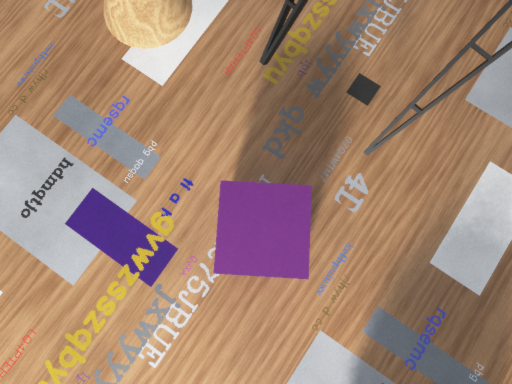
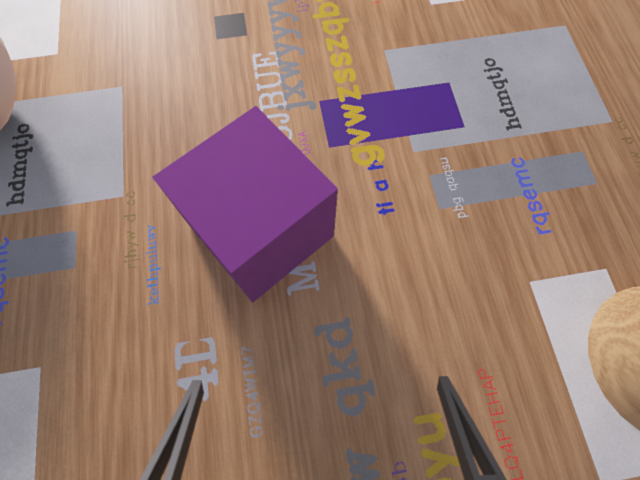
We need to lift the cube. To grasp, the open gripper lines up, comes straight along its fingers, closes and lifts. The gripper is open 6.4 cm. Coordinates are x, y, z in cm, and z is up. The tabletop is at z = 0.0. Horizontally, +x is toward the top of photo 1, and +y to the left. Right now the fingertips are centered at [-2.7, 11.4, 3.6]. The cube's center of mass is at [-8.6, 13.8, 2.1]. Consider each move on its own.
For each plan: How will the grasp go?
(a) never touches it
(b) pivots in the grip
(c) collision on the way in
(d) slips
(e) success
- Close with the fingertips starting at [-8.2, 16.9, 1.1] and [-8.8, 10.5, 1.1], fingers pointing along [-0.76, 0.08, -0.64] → e
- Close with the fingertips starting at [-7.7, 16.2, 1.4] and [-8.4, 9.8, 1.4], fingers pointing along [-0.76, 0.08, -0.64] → e
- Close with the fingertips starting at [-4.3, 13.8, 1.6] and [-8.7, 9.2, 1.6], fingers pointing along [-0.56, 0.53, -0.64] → a
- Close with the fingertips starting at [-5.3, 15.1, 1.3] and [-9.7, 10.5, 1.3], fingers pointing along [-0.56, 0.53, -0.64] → d
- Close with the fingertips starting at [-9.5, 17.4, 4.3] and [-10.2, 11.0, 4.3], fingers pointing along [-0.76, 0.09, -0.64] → d
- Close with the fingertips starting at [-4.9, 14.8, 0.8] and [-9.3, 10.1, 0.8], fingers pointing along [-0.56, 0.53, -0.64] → d
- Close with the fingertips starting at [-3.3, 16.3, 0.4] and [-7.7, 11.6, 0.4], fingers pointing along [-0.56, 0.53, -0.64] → c
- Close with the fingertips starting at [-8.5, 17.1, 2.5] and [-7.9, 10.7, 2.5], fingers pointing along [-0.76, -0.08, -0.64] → e
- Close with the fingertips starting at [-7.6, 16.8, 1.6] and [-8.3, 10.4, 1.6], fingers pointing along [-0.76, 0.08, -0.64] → e
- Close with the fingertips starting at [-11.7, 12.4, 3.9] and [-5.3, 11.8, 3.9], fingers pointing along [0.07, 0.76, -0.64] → e
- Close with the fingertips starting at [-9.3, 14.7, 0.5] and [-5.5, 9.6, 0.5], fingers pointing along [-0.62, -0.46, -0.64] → c
